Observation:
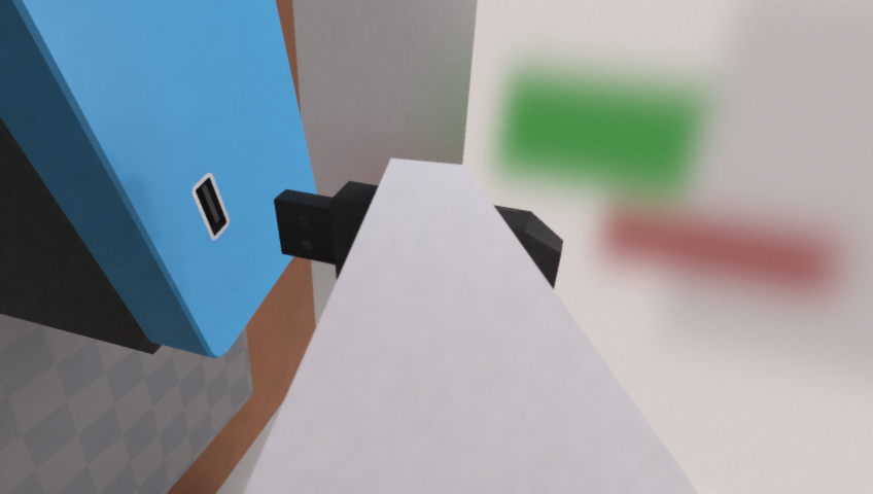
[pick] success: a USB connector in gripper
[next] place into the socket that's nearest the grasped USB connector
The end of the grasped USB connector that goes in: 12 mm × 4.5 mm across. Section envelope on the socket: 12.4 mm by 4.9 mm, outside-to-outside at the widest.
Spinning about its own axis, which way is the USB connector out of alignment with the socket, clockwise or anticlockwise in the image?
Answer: It's out clockwise.
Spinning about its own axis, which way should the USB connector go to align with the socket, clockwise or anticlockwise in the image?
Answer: It should go anticlockwise.
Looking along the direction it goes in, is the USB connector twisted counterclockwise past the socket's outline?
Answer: No.
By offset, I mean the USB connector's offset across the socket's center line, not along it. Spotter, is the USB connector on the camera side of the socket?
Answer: Yes
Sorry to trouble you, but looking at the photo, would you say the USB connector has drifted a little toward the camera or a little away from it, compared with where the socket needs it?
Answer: toward
